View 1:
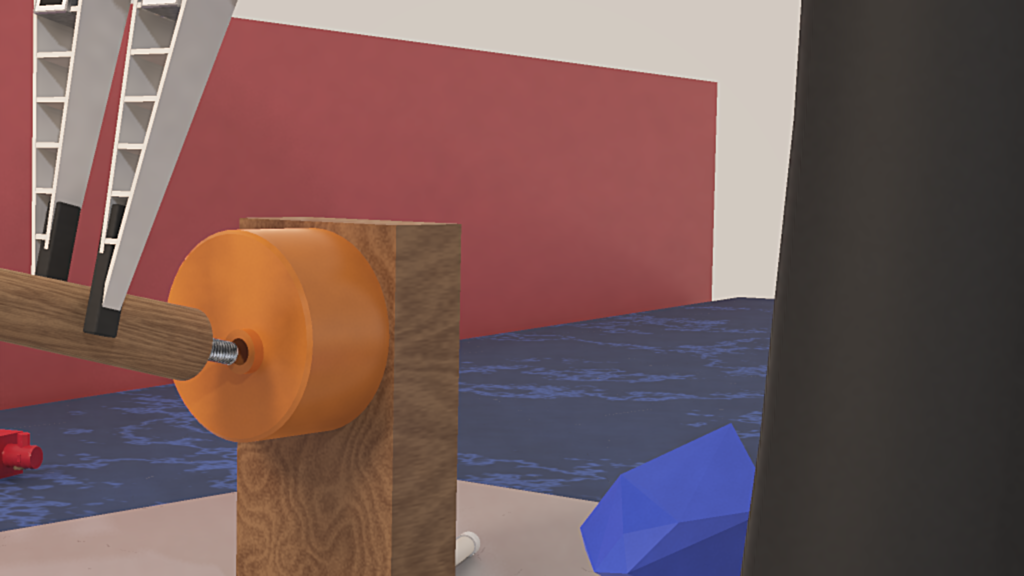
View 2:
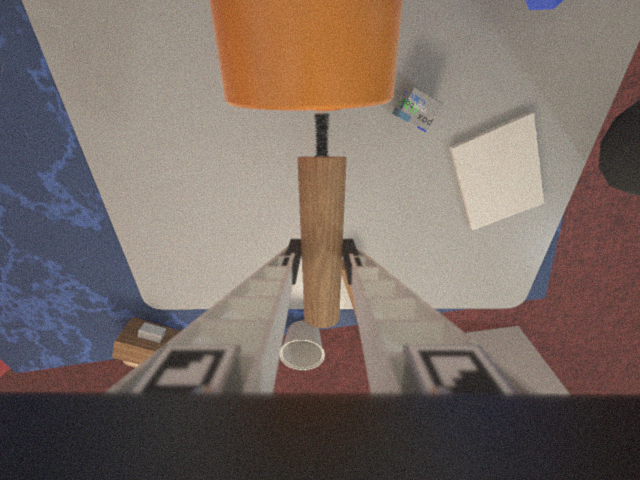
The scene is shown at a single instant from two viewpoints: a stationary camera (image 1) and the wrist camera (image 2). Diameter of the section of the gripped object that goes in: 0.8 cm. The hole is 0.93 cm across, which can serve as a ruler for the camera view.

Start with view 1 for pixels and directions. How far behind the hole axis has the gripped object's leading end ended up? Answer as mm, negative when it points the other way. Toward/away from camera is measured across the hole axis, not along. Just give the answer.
+2
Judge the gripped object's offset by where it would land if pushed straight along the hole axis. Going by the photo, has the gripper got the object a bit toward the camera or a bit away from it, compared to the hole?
A bit away from the camera, 2 mm.
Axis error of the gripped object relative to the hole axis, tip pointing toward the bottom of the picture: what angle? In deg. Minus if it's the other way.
+13
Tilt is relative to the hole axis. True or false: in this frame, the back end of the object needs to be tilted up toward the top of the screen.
False
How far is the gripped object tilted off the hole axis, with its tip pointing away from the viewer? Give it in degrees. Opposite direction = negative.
+1
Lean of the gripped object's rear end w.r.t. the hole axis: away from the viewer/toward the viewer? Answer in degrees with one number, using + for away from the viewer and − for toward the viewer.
-1
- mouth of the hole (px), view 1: (238, 351)
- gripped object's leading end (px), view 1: (230, 353)
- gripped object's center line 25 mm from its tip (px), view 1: (175, 341)
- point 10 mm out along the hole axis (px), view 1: (217, 353)
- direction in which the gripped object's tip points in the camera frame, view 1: [0.61, 0.18, 0.77]
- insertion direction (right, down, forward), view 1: [0.62, -0.04, 0.78]
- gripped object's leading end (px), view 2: (322, 113)
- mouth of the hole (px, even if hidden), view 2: (325, 108)
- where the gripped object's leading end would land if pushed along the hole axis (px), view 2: (321, 108)
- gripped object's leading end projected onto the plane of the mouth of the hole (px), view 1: (235, 353)
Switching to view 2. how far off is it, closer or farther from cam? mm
farther, 1 mm
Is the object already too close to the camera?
No
